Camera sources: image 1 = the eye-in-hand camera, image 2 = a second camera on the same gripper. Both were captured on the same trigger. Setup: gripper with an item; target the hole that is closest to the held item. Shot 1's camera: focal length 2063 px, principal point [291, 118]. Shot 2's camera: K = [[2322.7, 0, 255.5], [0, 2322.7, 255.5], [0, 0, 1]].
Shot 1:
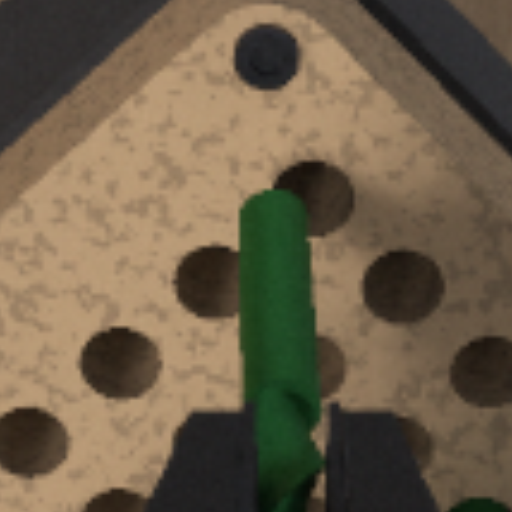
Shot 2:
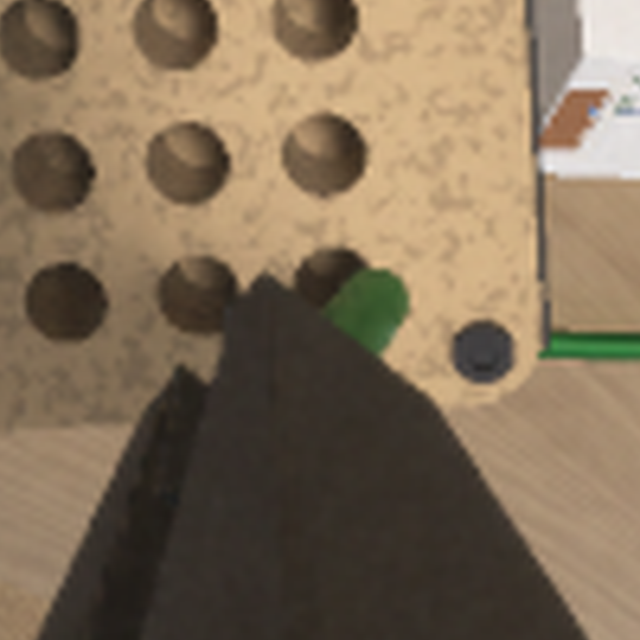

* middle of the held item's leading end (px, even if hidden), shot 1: [273, 215]
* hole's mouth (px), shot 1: [312, 199]
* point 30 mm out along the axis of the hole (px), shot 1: [319, 343]
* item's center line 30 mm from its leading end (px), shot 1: [282, 419]
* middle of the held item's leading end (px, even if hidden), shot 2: [376, 300]
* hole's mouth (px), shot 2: [334, 287]
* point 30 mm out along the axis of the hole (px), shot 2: [321, 388]
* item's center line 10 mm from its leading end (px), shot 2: [359, 323]
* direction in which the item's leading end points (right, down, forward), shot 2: [0.19, -0.18, 0.96]
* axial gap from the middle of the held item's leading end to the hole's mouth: 9.0 mm
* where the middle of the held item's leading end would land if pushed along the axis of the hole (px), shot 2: [378, 273]
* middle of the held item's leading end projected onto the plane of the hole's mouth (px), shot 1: [273, 177]

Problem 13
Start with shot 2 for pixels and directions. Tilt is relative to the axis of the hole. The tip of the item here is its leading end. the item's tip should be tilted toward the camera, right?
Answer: yes

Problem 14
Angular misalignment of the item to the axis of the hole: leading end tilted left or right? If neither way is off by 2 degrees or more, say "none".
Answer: right

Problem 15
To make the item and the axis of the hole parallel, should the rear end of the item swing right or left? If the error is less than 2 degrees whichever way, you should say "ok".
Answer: right

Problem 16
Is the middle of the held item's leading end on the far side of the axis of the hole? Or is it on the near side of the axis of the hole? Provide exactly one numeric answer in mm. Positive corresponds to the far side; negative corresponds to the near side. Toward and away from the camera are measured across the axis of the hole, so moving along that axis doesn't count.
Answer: -1.8

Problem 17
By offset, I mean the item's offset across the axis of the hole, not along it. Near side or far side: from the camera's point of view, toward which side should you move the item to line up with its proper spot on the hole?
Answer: Far side
